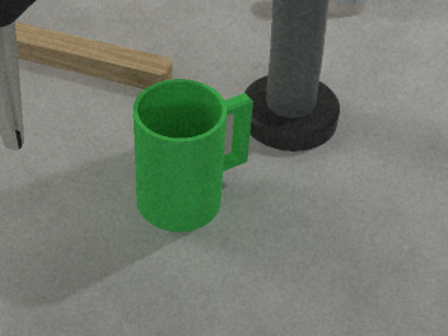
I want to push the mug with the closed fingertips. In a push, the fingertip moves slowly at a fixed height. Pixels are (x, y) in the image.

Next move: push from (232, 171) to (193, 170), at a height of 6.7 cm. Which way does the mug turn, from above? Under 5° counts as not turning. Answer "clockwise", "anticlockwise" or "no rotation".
clockwise
